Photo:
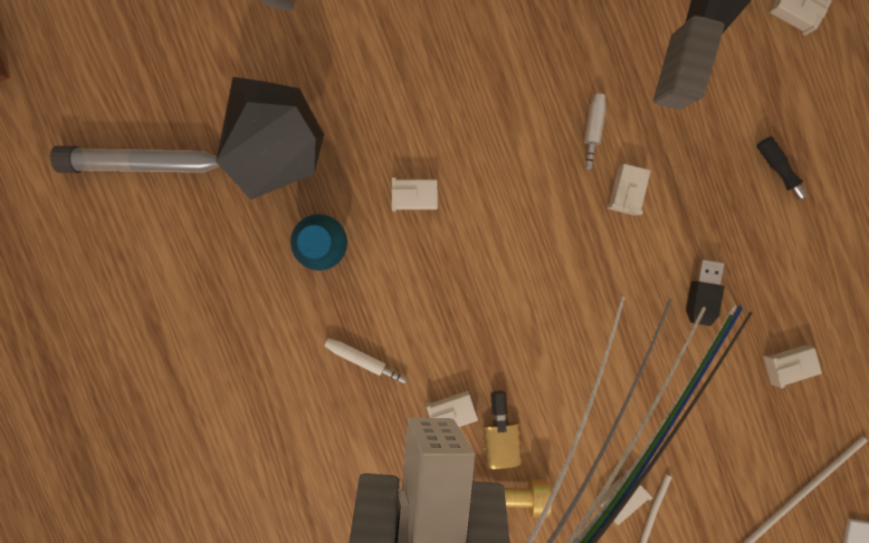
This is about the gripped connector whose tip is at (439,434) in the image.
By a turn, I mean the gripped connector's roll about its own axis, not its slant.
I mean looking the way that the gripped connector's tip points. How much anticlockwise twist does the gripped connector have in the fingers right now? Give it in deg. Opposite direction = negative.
-10
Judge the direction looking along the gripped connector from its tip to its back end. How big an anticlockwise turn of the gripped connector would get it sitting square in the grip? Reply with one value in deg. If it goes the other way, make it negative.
-10
